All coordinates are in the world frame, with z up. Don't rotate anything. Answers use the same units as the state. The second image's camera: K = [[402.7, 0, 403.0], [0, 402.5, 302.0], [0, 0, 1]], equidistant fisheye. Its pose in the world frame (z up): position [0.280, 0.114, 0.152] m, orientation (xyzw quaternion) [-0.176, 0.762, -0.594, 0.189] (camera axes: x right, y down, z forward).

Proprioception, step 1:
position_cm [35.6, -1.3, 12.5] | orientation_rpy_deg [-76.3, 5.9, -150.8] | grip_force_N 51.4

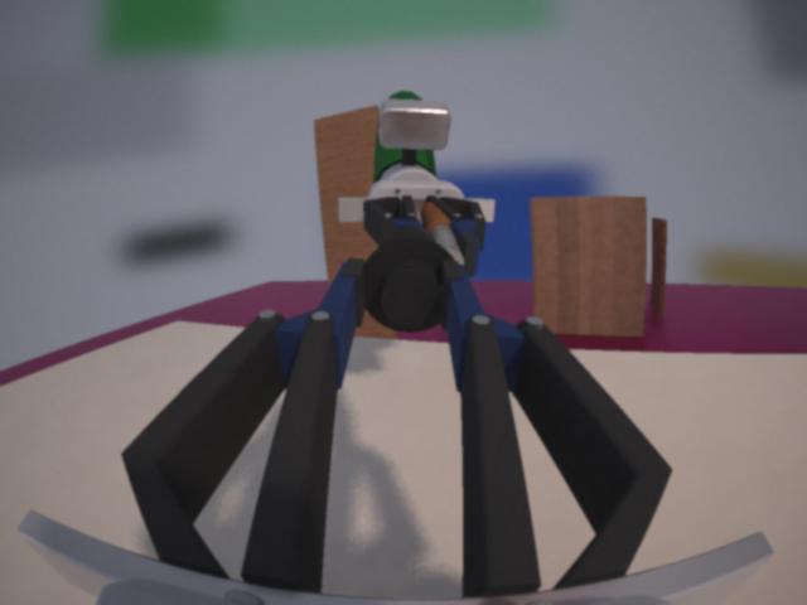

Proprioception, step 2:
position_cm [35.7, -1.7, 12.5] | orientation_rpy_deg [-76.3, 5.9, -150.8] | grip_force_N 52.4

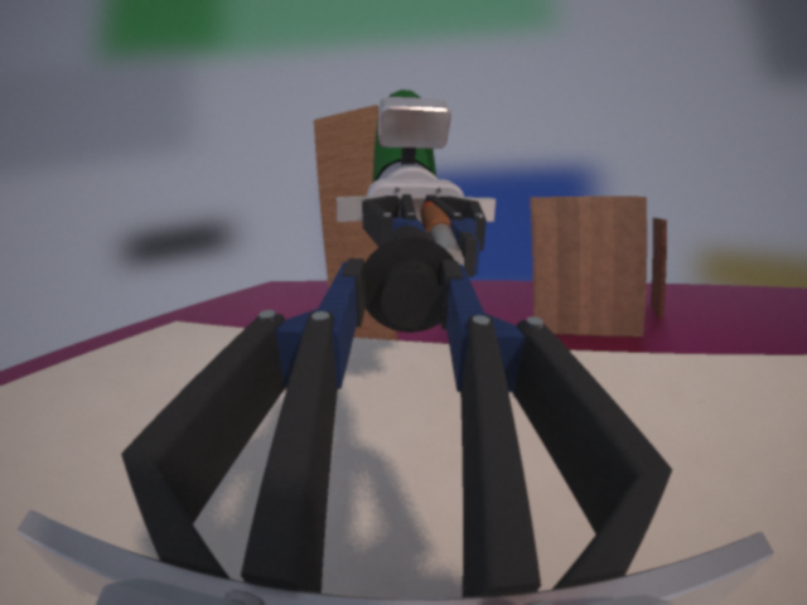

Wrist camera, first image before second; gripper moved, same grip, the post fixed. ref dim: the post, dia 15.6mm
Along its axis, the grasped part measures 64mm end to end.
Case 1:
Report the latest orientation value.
[-76.3, 5.9, -150.8]
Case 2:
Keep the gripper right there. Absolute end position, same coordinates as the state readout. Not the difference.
[35.7, -1.7, 12.5]
